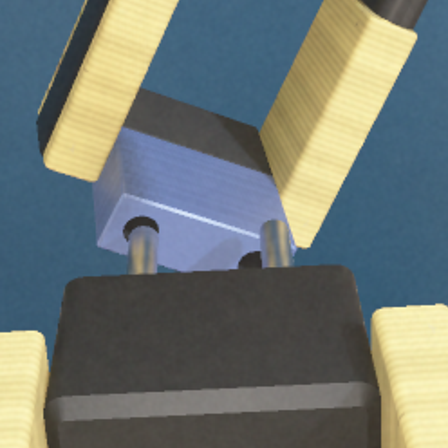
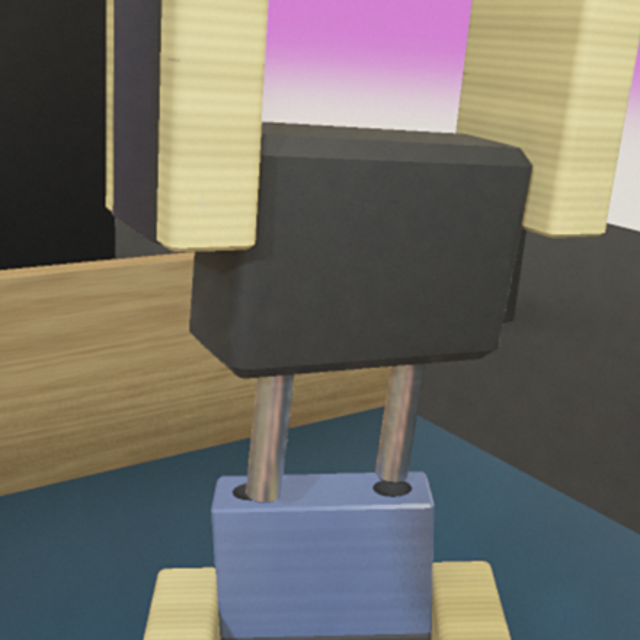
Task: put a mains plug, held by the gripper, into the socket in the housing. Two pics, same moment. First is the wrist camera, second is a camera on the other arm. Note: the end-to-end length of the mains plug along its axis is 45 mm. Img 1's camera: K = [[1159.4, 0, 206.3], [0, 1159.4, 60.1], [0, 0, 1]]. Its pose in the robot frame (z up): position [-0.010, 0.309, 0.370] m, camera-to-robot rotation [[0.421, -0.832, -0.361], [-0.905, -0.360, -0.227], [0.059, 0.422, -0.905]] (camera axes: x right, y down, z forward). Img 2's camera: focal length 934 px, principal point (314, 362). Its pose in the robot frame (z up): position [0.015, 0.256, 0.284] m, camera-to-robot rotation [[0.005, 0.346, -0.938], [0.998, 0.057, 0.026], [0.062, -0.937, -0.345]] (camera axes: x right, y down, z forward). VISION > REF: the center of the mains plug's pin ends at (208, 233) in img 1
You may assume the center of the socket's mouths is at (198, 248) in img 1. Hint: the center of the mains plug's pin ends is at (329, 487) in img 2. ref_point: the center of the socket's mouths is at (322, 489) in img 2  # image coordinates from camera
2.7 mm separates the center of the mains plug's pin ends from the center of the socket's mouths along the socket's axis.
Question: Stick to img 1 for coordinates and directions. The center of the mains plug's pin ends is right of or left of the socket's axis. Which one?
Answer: Right

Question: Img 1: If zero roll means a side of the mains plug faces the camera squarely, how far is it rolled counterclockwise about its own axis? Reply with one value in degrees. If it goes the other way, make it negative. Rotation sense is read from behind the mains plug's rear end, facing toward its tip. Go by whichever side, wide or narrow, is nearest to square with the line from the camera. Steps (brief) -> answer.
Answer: Across its tip, its midline runs from (129, 237) to (288, 229)
Square to the camera, that would run from (129, 235) to (288, 231)
So it's rolled about 2° counterclockwise
So: 2

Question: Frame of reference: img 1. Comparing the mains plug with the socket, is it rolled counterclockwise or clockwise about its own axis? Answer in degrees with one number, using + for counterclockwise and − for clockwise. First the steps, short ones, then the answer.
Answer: Across its tip, its midline runs from (129, 237) to (288, 229)
Matched to the socket, that would run from (136, 205) to (279, 261)
So it's rolled about 28° counterclockwise
So: 28

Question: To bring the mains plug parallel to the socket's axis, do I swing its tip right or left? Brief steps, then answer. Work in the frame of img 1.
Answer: Tip at (208, 233)
30 mm back along its center line: (212, 366)
If it were straight, that would be at (241, 378)
The difference has a component of 25.9 px left
At about 8.14 px/mm, that's 25.9 / 8.14 = 3.2 mm
Its rear end leans asin(3.2 / 30) = 6° that way, so its tip points right
So: Left

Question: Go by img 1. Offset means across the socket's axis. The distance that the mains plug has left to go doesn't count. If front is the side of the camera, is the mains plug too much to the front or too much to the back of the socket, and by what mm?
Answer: Too much to the front, 4.3 mm.

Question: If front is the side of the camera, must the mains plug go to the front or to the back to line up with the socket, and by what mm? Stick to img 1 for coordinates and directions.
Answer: To the back, 4.3 mm.

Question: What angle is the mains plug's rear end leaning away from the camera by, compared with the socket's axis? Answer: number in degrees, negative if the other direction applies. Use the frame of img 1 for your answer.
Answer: -5

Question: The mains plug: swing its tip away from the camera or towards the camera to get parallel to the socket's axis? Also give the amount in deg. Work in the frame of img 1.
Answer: 5 deg towards
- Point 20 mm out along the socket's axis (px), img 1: (217, 338)
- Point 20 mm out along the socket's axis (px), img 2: (318, 349)
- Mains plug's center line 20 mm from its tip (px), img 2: (348, 341)
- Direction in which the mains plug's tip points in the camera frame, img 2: [-0.11, 0.93, 0.34]
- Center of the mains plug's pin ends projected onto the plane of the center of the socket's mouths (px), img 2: (329, 505)
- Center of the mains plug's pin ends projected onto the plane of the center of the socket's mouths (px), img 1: (206, 222)

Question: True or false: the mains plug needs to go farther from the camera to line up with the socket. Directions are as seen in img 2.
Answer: True
